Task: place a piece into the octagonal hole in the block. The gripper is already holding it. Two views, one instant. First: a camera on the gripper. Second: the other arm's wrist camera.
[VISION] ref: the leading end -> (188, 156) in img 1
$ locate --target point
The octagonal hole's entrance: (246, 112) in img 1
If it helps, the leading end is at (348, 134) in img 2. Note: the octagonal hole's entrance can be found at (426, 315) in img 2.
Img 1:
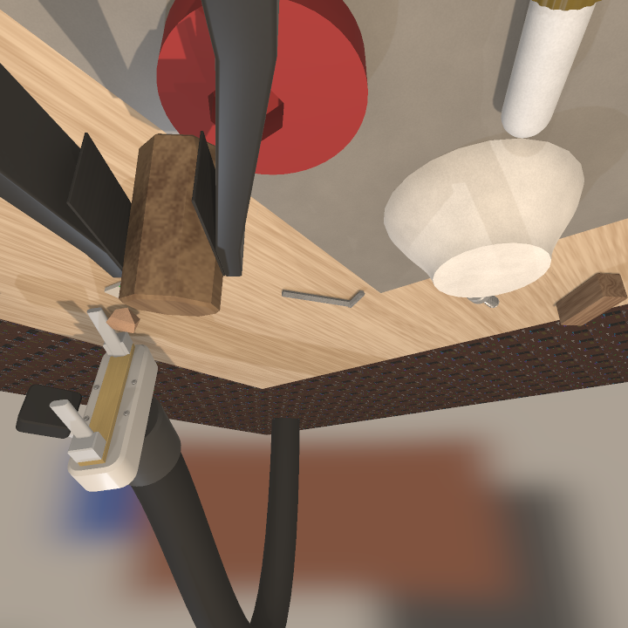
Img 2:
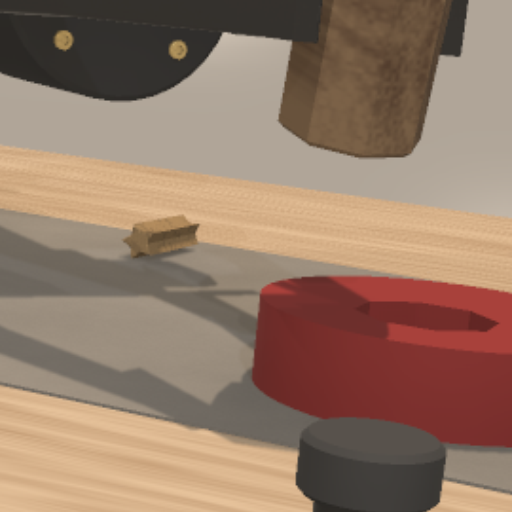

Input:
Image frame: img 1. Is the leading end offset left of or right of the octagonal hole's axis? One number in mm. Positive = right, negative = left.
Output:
-19.3
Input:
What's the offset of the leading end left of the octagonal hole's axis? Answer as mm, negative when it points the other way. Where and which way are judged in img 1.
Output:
19.3
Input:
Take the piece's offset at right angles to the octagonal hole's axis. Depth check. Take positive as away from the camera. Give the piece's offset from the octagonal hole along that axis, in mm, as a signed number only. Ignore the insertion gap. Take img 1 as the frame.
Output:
-9.4
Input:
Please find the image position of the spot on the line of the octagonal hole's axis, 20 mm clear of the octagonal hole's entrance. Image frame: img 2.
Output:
(439, 224)
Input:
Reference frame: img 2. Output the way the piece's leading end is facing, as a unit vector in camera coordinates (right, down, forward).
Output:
[-0.17, 0.86, 0.49]
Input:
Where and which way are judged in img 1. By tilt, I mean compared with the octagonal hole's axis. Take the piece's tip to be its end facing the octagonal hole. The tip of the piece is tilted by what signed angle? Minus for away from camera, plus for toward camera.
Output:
+14°
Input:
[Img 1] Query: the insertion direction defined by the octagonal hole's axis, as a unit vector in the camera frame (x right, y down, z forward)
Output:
[-0.01, -0.91, 0.41]
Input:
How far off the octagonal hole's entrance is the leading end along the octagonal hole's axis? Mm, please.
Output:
36.4 mm
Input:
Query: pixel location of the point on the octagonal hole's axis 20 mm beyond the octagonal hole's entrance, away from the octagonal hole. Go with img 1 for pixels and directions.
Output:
(243, 150)
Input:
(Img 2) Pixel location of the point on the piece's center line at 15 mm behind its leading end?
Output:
(362, 66)
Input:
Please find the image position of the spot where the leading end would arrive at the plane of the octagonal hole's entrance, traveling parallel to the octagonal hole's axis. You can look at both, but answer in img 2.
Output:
(329, 302)
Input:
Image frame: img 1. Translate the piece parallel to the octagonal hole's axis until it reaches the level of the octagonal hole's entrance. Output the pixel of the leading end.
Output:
(198, 81)
